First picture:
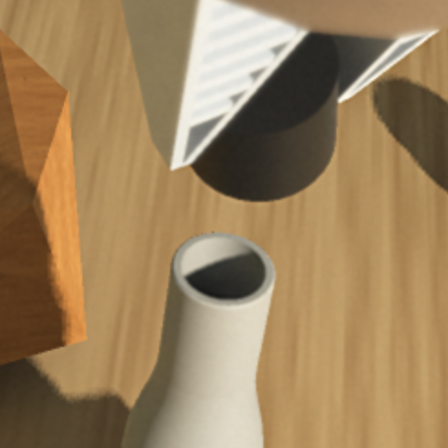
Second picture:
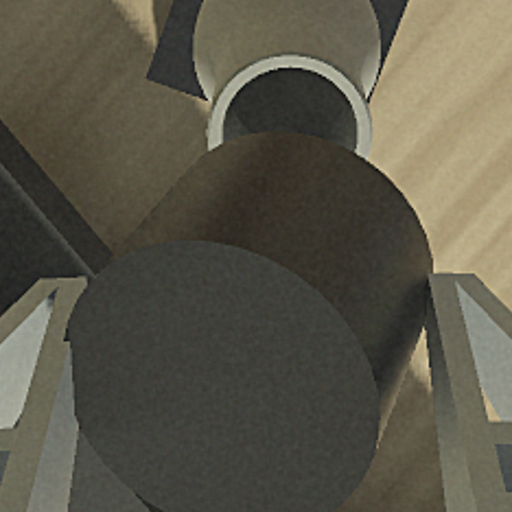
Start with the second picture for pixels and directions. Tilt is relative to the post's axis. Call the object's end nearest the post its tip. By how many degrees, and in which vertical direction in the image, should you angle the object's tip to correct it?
9° down

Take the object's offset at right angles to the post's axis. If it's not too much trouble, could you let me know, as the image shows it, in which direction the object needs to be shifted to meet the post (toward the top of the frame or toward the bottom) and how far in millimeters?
Toward the top of the frame, 2.2 mm

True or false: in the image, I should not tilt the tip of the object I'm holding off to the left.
False

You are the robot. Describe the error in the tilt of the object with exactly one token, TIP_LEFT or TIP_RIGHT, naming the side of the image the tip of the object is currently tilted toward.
TIP_RIGHT
